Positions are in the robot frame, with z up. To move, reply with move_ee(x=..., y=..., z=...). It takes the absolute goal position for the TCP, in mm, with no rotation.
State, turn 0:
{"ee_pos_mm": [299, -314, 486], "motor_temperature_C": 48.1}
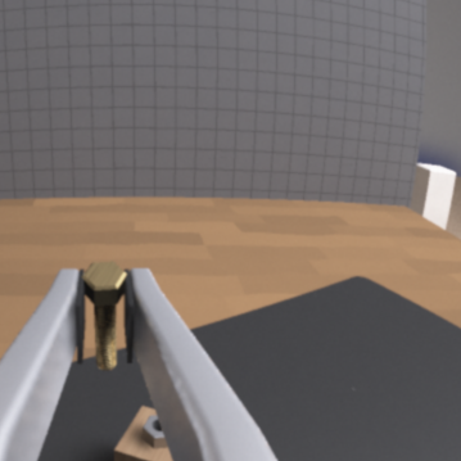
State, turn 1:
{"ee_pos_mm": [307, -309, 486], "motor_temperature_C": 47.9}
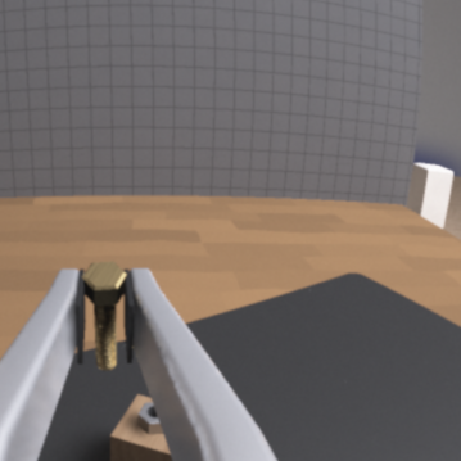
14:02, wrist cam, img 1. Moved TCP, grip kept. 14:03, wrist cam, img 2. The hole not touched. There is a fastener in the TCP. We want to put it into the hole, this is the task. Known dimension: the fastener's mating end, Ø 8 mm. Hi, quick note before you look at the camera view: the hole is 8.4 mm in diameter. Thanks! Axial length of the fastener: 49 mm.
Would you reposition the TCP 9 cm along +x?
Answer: move_ee(x=397, y=-309, z=486)

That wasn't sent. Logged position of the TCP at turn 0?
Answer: [299, -314, 486]
